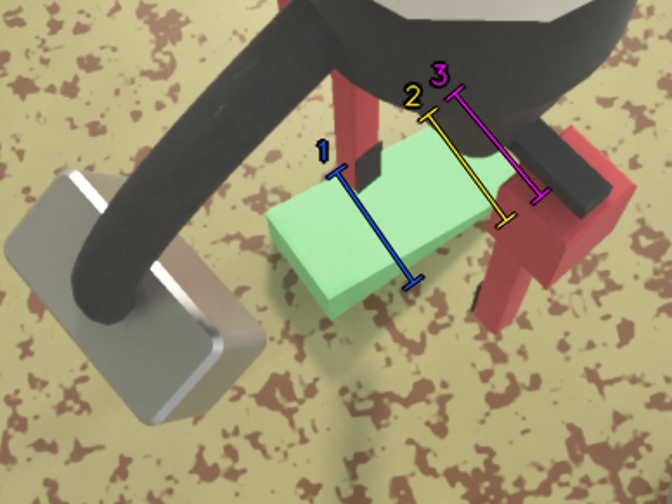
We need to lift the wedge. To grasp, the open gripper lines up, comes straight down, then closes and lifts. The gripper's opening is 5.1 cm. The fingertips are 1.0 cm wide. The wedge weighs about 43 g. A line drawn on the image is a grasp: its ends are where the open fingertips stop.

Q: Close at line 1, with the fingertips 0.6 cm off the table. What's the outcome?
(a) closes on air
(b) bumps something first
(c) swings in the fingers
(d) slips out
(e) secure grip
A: e
